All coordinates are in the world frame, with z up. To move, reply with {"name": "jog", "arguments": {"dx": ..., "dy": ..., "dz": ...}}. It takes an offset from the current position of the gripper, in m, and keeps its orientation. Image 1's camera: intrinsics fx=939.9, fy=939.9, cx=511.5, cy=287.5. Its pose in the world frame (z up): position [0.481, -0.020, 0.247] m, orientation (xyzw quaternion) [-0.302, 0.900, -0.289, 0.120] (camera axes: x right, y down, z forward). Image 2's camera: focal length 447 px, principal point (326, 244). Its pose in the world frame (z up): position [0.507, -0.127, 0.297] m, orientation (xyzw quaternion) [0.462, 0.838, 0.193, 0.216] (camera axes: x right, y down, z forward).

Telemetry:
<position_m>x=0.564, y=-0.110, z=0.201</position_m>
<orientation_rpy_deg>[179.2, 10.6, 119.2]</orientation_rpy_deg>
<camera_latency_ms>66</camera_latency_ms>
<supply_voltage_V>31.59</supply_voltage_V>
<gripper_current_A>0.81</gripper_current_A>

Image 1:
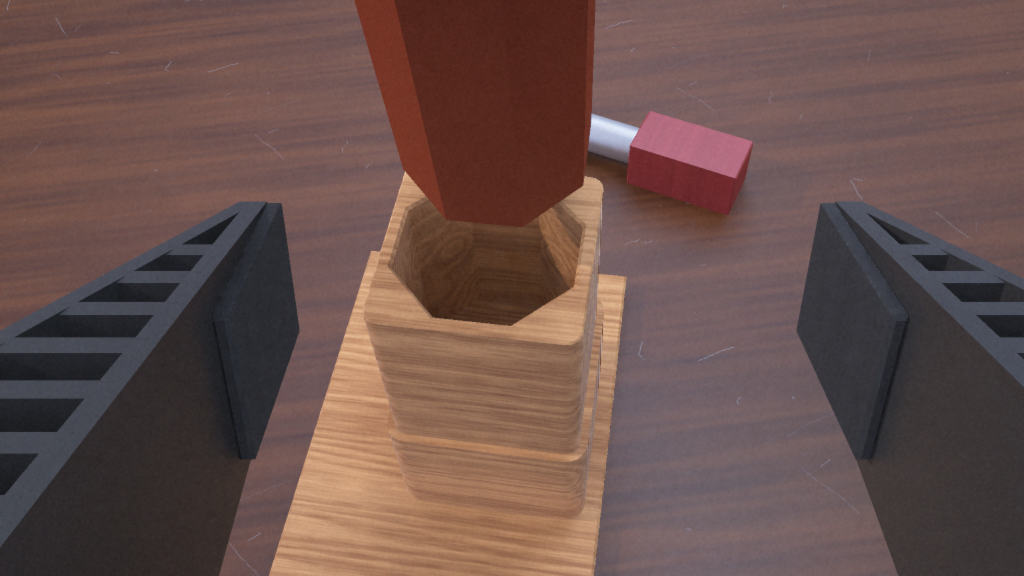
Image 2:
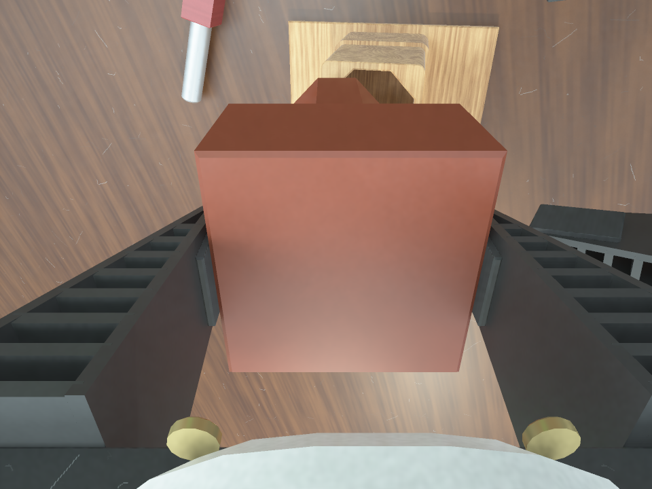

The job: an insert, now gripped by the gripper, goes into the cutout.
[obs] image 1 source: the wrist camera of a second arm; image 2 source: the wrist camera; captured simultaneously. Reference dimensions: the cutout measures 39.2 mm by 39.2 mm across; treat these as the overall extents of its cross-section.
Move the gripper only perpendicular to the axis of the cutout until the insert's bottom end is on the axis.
{"name": "jog", "arguments": {"dx": -0.005, "dy": 0.012, "dz": 0.000}}
